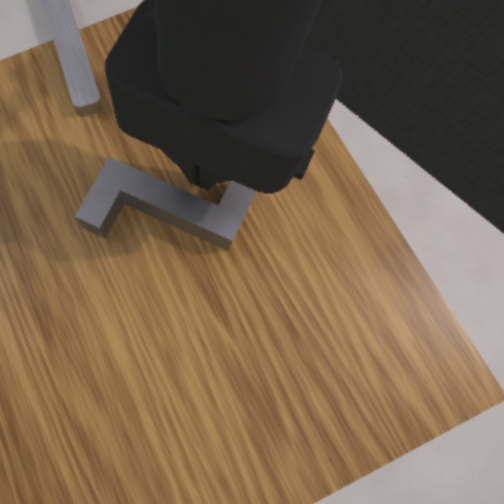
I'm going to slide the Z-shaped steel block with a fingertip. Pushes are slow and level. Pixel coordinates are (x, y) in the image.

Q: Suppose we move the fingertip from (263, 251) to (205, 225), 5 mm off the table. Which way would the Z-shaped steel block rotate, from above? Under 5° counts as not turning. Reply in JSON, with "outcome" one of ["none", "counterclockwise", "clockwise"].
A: {"outcome": "none"}
